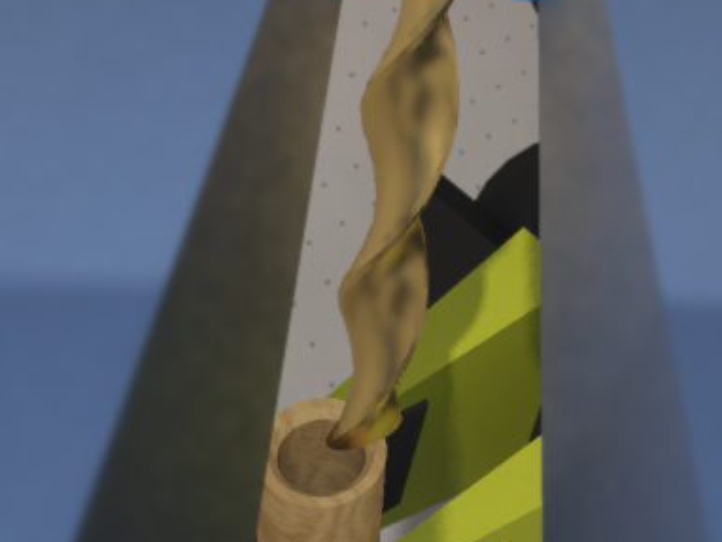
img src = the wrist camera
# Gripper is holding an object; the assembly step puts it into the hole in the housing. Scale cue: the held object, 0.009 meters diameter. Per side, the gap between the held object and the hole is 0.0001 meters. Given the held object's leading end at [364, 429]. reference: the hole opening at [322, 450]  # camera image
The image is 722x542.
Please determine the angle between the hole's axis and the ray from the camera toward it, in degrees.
37
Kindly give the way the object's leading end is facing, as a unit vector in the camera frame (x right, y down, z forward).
[-0.15, 0.87, 0.46]
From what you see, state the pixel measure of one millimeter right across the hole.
9.6
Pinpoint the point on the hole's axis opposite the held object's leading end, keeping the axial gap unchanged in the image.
[322, 440]
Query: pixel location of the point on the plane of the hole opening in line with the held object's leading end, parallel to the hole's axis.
[363, 440]
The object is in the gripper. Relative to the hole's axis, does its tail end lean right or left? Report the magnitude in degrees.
3 deg right
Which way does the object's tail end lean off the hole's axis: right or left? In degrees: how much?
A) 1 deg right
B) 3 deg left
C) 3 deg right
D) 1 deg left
C
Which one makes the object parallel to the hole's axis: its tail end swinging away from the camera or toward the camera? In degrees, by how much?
4 deg toward
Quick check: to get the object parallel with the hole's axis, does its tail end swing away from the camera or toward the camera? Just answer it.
toward
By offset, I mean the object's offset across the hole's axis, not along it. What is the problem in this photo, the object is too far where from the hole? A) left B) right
B
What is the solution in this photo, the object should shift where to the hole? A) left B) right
A
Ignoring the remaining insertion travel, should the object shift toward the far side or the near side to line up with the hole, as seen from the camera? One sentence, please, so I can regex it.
It should shift toward the near side.
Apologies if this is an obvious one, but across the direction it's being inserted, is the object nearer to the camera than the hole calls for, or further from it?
further
